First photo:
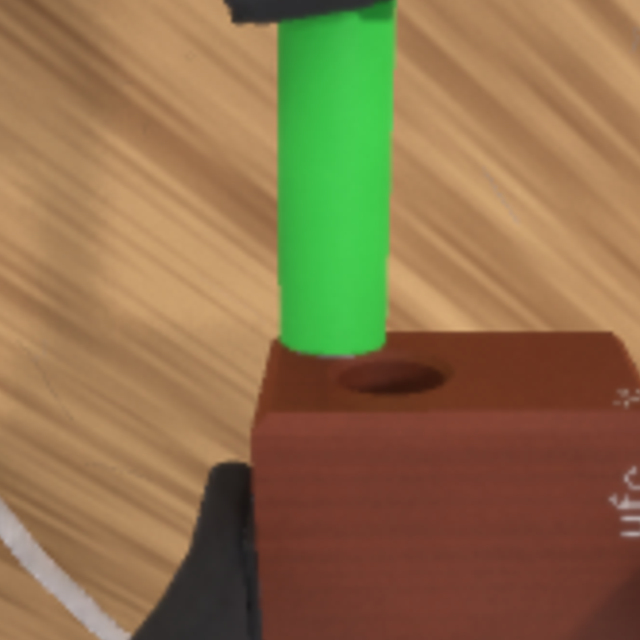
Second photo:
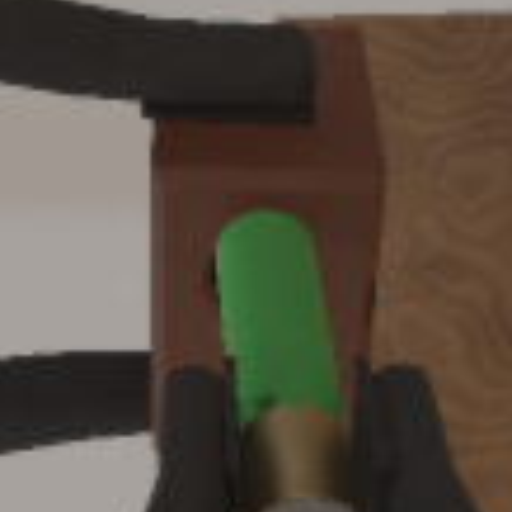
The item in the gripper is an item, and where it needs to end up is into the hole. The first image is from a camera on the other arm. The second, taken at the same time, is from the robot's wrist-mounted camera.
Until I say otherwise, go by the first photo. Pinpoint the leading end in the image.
(332,342)
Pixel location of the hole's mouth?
(390,371)
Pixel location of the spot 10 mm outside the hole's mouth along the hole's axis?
(389,273)
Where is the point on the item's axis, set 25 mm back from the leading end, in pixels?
(335,74)
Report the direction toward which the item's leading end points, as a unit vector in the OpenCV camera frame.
[-0.05, 0.91, 0.41]
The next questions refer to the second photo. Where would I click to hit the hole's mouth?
(258,281)
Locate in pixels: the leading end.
(263,250)
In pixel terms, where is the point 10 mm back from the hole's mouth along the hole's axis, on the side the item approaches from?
(260,332)
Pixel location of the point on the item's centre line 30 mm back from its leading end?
(290,433)
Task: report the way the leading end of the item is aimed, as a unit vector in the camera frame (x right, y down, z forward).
[-0.10, -0.66, 0.75]
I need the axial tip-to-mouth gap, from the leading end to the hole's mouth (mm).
2.9 mm
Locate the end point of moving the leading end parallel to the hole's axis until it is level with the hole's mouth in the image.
(263,236)
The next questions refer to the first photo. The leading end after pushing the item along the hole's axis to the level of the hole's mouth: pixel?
(333,370)
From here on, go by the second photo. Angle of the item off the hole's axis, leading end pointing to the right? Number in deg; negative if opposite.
-3
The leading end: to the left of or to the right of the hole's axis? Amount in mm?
right, 0.8 mm
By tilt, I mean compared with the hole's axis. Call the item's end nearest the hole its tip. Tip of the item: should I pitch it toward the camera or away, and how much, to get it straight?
Away, 3°
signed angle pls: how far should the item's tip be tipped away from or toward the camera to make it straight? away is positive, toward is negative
+3°
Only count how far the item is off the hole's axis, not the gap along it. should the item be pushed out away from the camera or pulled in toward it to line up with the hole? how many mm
pushed out away from the camera, 5.7 mm
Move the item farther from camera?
Yes
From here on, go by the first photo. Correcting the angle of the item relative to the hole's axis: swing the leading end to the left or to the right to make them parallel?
right
